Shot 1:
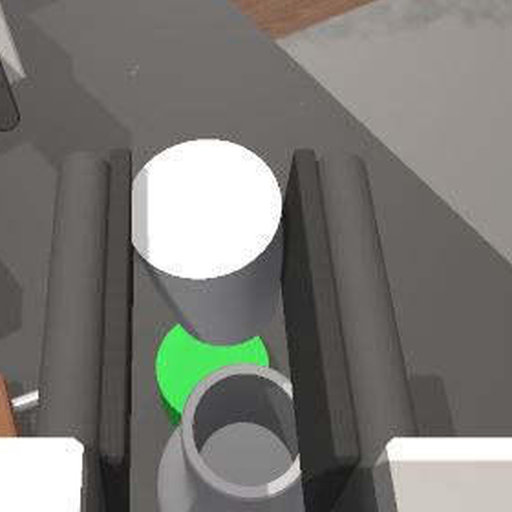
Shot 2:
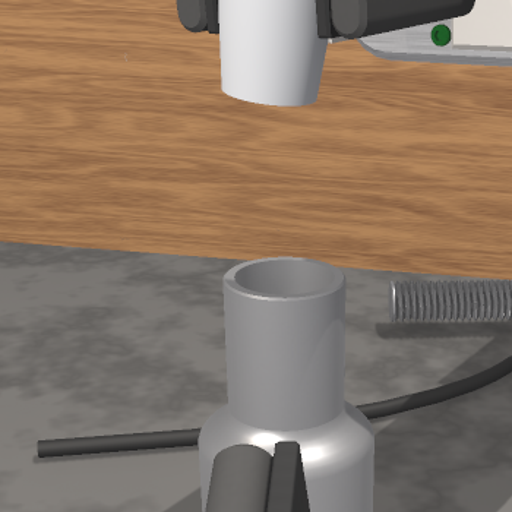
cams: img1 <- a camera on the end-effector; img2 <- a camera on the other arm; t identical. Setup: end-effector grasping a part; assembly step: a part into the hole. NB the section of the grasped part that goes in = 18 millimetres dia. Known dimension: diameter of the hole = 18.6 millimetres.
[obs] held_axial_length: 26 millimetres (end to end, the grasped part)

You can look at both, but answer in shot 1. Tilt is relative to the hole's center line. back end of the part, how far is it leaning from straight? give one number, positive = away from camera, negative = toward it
-2°

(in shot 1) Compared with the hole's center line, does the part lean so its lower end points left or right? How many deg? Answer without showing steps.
Right, 6 degrees

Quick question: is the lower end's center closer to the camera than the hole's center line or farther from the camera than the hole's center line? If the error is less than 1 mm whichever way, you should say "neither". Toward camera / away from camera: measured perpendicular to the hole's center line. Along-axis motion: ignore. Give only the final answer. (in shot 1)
Farther

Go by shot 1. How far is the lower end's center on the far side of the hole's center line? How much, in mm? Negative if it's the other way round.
+7.3

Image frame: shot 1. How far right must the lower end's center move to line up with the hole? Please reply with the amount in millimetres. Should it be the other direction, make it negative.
+3.8

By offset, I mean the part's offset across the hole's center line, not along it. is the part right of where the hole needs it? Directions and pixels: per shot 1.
no
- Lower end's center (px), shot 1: (224, 293)
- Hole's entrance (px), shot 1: (247, 427)
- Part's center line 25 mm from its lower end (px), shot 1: (202, 207)
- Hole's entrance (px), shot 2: (284, 276)
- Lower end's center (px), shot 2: (269, 93)
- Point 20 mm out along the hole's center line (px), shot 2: (283, 171)
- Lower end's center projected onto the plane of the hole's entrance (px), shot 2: (273, 291)
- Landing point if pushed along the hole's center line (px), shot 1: (225, 383)

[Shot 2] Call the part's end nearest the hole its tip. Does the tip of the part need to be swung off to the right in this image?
Yes.

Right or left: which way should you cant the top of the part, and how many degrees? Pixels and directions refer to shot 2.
Left, 5 degrees
